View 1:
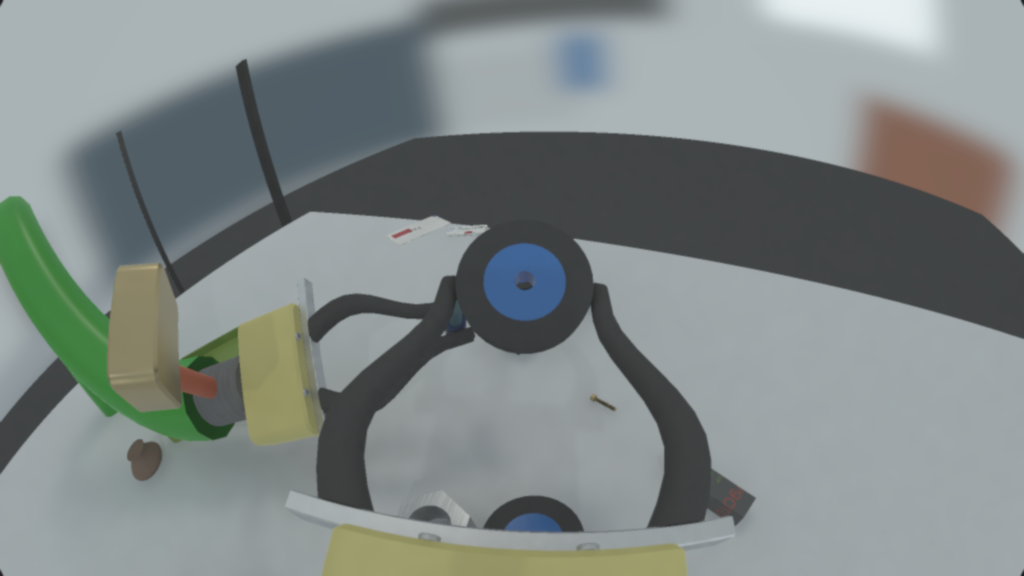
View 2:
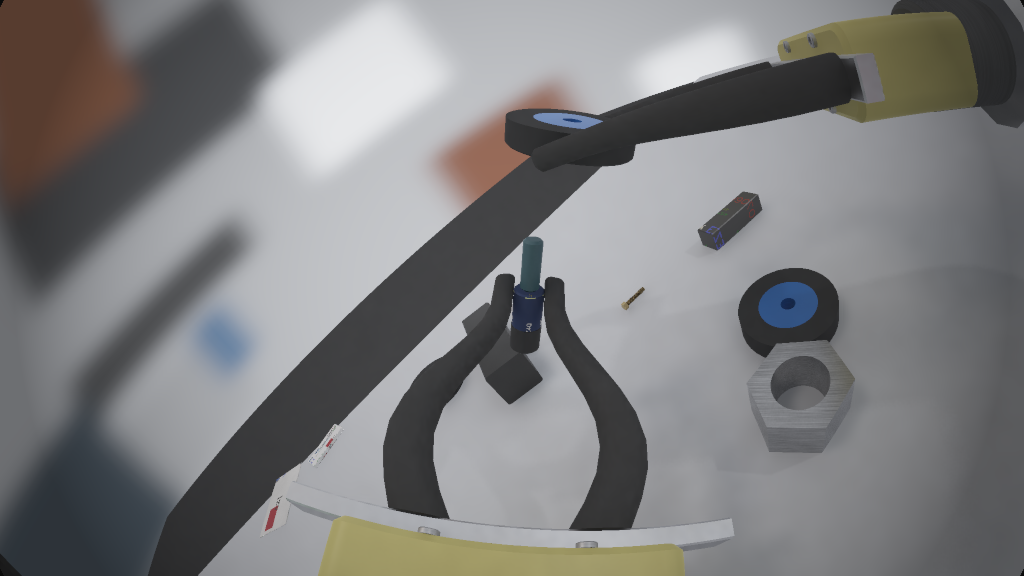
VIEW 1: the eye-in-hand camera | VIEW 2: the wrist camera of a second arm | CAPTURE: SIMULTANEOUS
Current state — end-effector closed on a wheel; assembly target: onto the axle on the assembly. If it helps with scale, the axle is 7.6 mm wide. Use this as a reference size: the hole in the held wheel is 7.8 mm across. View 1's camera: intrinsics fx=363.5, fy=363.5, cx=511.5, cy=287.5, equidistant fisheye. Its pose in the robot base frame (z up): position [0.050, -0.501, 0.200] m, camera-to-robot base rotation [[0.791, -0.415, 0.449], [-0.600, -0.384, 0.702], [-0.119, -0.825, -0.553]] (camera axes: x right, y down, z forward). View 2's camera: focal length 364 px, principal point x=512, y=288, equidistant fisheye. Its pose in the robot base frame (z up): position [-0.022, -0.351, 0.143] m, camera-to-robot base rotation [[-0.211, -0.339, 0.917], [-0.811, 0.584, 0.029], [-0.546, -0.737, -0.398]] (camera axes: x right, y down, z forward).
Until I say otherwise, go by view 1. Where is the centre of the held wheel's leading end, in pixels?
x=524, y=290

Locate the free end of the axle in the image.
x=454, y=306

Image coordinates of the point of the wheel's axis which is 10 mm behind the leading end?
x=524, y=281

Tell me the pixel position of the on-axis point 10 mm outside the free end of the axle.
x=454, y=299

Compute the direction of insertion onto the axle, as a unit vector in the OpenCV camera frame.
[-0.13, 0.39, 0.91]

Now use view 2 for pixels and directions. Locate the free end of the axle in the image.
x=533, y=238

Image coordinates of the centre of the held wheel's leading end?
x=569, y=146

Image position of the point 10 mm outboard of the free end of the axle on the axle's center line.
x=535, y=212

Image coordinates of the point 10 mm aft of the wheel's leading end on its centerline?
x=572, y=122

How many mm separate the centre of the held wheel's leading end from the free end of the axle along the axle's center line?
32.3 mm

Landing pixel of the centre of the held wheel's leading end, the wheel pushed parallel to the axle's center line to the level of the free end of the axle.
x=561, y=220

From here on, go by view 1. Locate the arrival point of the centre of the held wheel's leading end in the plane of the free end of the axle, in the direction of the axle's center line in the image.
x=513, y=315

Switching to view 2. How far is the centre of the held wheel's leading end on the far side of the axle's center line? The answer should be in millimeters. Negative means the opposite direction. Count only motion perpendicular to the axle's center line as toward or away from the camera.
27.2

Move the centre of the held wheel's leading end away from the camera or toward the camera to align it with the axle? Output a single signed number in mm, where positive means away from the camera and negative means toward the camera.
-27.2

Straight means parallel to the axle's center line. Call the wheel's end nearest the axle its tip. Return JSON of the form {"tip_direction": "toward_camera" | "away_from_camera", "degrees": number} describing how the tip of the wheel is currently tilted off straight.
{"tip_direction": "away_from_camera", "degrees": 9}

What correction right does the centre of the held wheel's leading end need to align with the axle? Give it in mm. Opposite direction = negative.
-10.5

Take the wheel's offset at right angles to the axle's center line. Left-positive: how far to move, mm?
10.5 mm
